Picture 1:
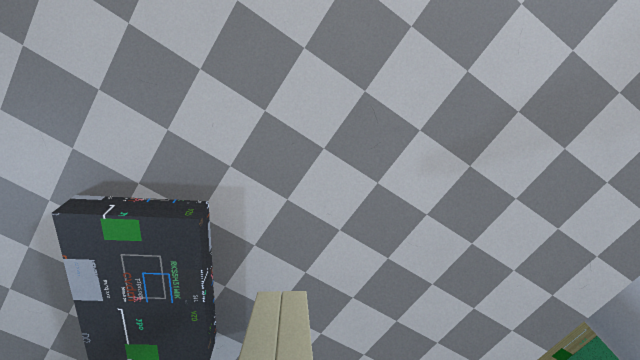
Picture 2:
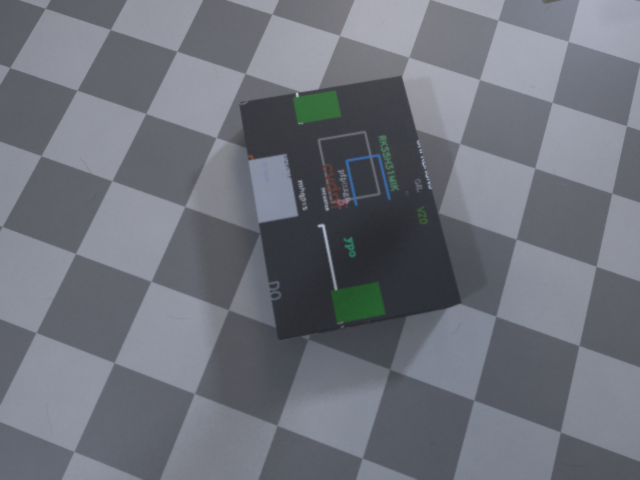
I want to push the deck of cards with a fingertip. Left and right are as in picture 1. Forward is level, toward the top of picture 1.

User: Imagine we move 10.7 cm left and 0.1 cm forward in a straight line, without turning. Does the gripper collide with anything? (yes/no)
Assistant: no
